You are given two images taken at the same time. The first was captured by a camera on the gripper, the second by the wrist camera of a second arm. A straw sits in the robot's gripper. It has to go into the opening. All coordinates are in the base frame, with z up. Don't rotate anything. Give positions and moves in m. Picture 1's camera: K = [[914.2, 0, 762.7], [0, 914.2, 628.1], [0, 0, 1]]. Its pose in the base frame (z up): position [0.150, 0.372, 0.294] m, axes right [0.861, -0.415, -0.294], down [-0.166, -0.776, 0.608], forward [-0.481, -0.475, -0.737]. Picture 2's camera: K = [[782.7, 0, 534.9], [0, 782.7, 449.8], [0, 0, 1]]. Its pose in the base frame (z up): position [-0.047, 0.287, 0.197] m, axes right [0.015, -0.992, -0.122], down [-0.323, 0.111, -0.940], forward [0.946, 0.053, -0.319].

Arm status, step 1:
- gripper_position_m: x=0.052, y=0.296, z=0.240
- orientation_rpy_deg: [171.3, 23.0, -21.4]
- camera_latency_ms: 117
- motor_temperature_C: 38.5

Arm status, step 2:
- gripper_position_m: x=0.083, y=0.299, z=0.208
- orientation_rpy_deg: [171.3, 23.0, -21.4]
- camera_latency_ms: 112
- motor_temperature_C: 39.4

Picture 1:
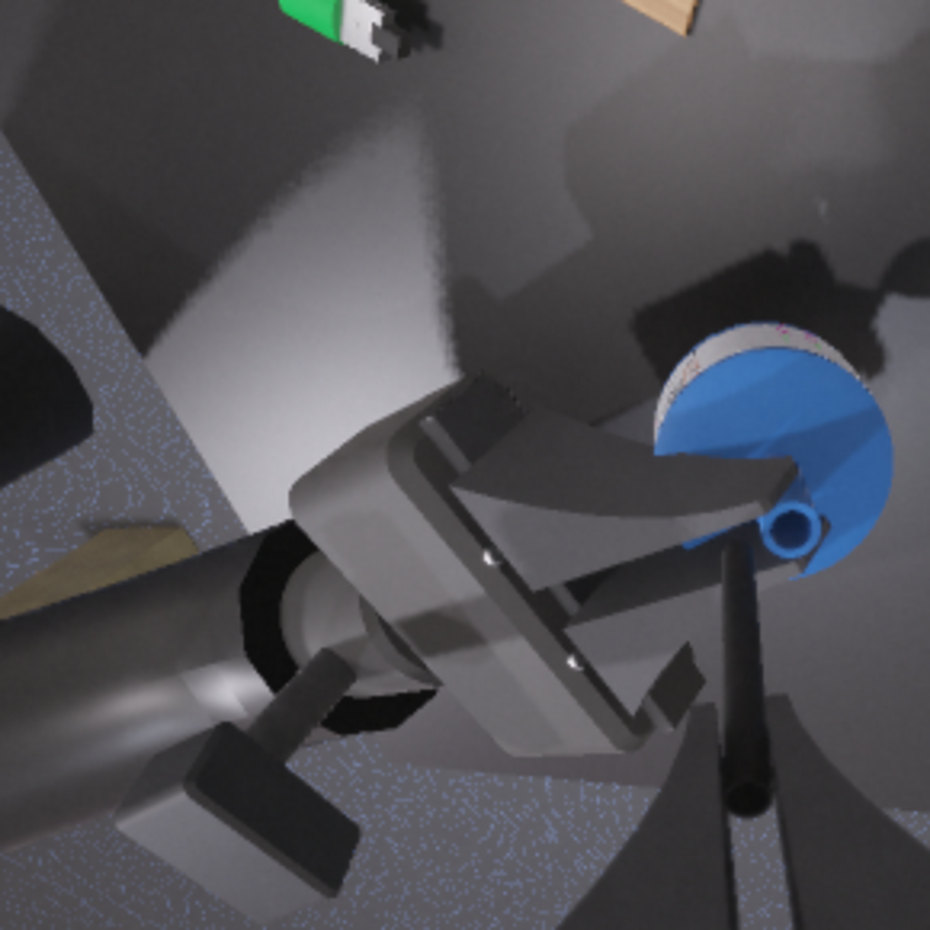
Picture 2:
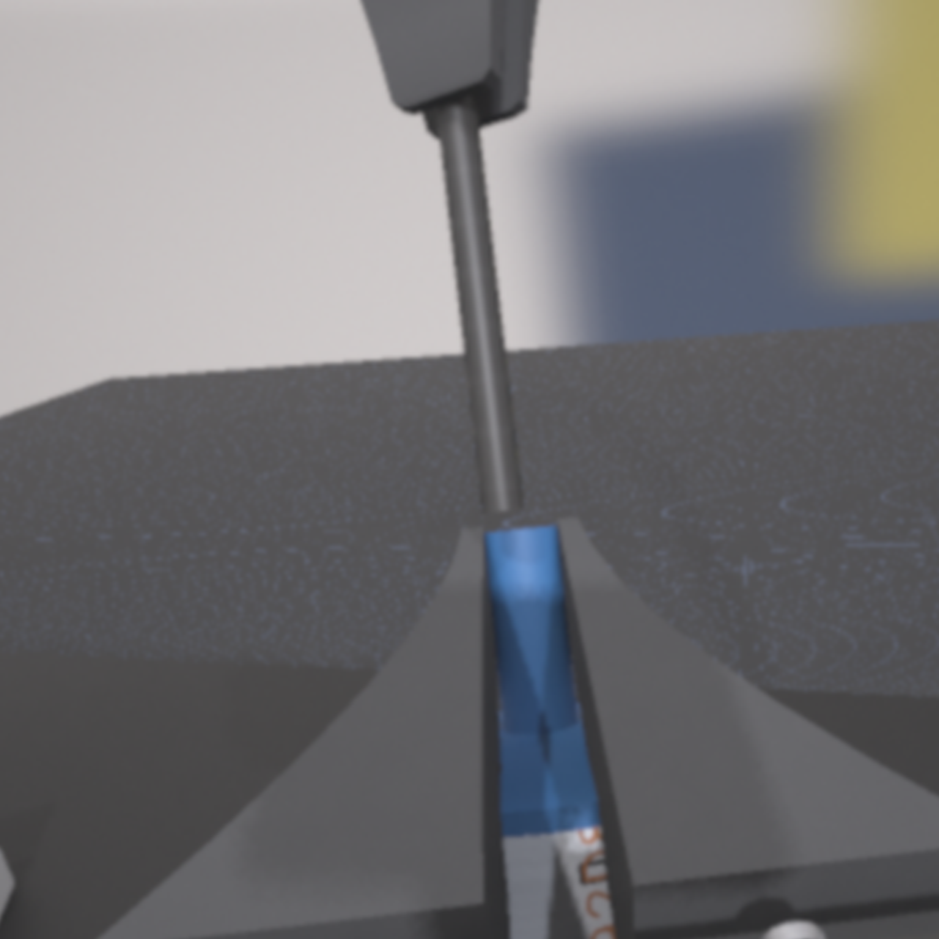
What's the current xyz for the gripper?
x=0.083, y=0.299, z=0.208

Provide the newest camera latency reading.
112 ms

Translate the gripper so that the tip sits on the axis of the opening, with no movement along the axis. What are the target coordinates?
x=0.094, y=0.298, z=0.203

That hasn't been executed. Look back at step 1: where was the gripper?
x=0.052, y=0.296, z=0.240
